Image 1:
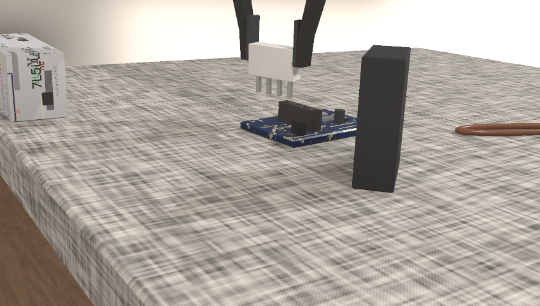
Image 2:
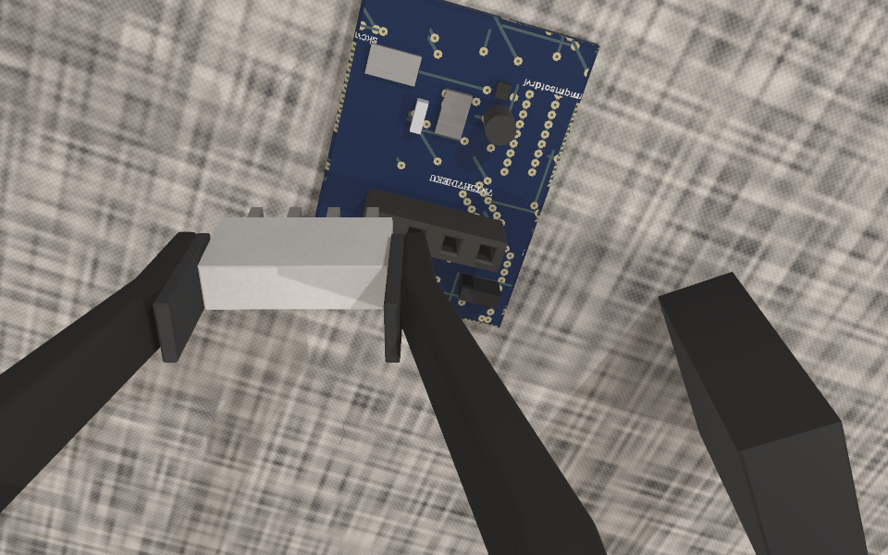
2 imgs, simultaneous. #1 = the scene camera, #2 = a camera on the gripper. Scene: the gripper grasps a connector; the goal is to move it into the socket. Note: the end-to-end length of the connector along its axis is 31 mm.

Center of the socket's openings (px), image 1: [300, 105]
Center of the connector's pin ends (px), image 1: [274, 94]
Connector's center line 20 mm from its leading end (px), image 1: [274, 62]
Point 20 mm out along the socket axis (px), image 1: [301, 71]
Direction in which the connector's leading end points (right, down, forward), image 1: [-0.01, 0.94, 0.33]
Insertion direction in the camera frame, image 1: [-0.03, 0.96, 0.29]
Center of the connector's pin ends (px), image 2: [315, 212]
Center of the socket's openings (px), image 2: [433, 241]
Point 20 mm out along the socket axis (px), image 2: [433, 285]
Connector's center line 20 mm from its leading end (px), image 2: [303, 259]
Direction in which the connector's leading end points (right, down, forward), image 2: [-0.02, -0.51, 0.86]
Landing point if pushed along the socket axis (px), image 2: [316, 209]
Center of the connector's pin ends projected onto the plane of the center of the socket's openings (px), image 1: [273, 97]
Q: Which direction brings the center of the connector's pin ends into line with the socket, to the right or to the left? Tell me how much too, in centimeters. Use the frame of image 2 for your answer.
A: 2.55 cm right
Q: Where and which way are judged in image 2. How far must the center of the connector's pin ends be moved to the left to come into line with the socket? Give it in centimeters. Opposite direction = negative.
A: -2.55
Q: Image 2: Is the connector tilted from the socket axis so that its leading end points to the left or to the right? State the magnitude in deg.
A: 1° left
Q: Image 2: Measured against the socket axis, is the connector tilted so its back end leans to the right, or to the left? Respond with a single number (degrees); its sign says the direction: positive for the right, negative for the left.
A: 1
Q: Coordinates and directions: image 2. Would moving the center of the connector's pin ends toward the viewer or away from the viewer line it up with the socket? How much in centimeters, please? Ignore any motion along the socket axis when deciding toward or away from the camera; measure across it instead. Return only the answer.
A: 0.31 cm away
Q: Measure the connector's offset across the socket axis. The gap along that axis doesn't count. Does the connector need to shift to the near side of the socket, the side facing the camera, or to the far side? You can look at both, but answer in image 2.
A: far
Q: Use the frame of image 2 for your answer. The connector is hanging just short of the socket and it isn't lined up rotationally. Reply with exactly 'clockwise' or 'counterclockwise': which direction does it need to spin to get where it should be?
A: clockwise
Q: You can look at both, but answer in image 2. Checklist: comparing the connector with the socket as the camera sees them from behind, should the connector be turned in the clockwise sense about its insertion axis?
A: Yes
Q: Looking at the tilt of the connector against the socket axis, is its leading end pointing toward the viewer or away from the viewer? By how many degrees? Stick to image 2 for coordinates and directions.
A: 3° toward
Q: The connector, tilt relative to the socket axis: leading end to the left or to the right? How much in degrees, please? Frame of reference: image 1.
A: 1° right
